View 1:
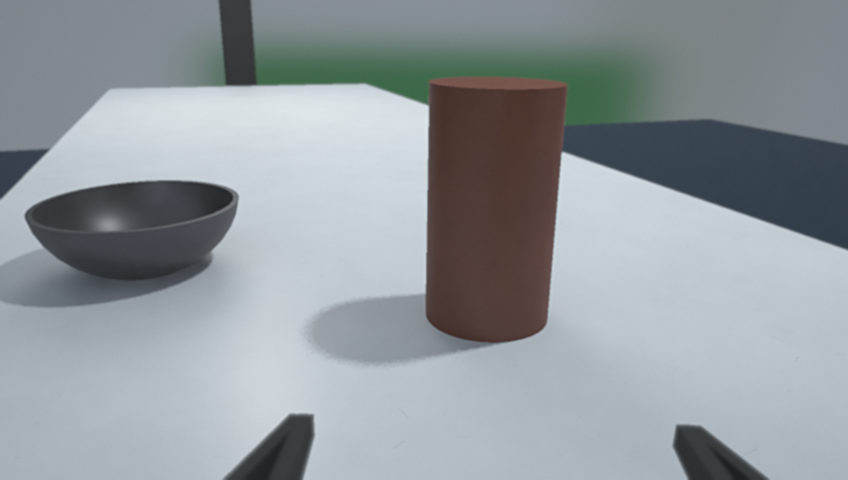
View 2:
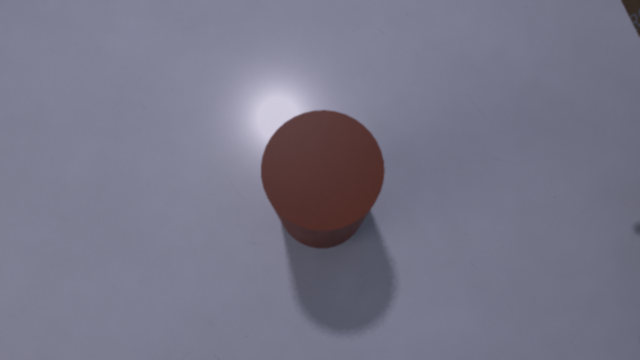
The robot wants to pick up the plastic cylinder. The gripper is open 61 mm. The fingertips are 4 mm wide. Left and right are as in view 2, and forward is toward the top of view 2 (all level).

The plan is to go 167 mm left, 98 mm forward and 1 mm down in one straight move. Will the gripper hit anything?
No.
